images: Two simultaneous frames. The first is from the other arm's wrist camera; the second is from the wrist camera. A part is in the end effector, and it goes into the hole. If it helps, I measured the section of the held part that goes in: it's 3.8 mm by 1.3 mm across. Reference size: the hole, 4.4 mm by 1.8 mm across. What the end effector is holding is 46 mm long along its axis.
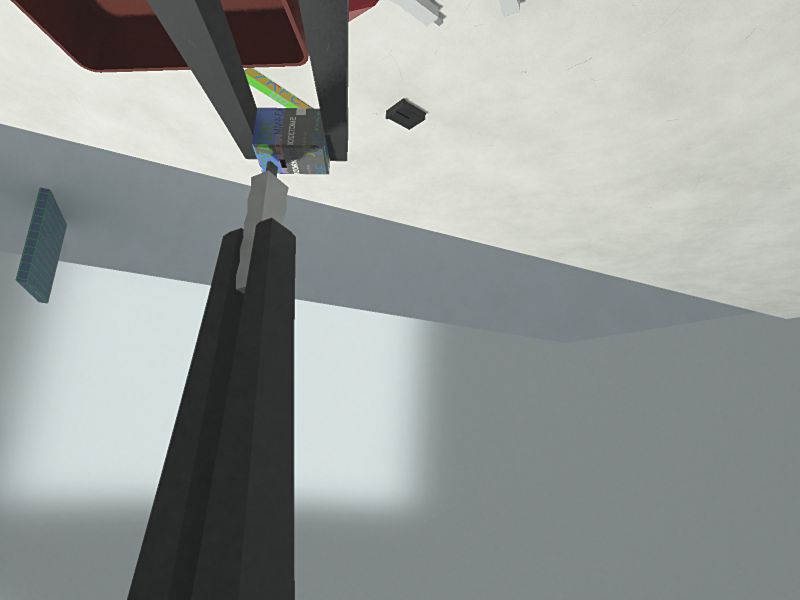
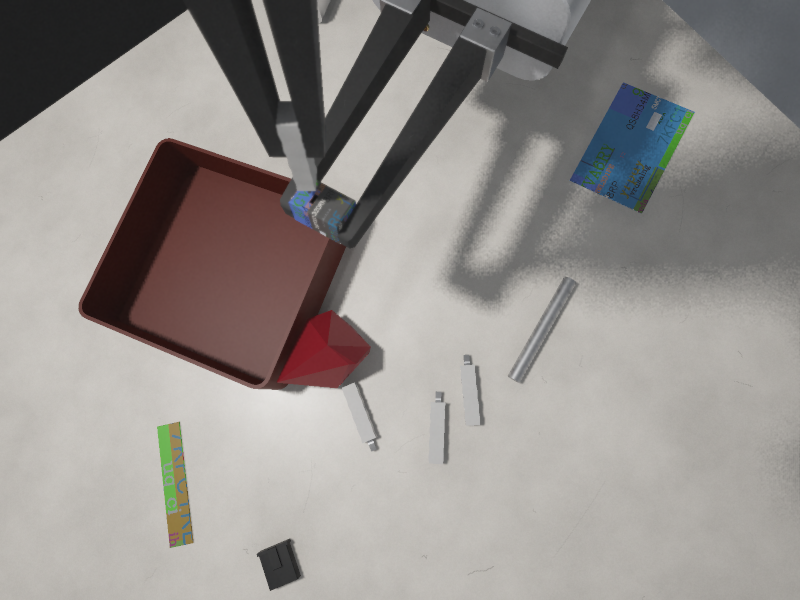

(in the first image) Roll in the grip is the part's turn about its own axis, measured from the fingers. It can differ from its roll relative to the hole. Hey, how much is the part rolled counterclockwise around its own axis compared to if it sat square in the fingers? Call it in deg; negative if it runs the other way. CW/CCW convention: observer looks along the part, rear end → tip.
0
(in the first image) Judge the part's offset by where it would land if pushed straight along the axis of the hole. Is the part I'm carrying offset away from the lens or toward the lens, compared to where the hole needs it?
It's offset toward the lens.
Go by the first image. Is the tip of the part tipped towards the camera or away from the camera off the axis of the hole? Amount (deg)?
0°
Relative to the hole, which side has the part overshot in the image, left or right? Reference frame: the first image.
Left
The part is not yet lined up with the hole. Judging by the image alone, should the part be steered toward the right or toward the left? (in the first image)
Toward the right
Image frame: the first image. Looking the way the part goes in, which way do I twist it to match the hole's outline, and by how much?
Clockwise, 30°
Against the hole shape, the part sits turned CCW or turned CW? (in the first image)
CCW
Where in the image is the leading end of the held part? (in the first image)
(272, 164)
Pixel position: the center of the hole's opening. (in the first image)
(283, 163)
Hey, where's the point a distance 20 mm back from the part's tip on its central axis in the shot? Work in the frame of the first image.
(265, 216)
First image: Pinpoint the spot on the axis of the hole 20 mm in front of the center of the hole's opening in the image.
(277, 214)
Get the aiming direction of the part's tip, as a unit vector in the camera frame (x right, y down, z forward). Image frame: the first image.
[0.00, -0.92, 0.40]
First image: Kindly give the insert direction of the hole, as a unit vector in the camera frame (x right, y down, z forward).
[0.00, -0.92, 0.40]
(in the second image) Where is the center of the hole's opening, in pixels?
(313, 199)
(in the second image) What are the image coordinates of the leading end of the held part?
(309, 189)
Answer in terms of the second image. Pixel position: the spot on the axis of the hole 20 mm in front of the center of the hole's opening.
(305, 171)
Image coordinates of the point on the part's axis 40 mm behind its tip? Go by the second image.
(291, 125)
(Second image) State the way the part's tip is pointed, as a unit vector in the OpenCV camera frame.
[-0.02, 0.31, 0.95]
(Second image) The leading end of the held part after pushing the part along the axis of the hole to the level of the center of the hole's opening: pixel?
(310, 192)
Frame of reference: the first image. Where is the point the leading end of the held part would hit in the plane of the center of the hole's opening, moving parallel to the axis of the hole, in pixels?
(273, 159)
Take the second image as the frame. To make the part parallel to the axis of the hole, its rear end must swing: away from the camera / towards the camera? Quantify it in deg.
0°
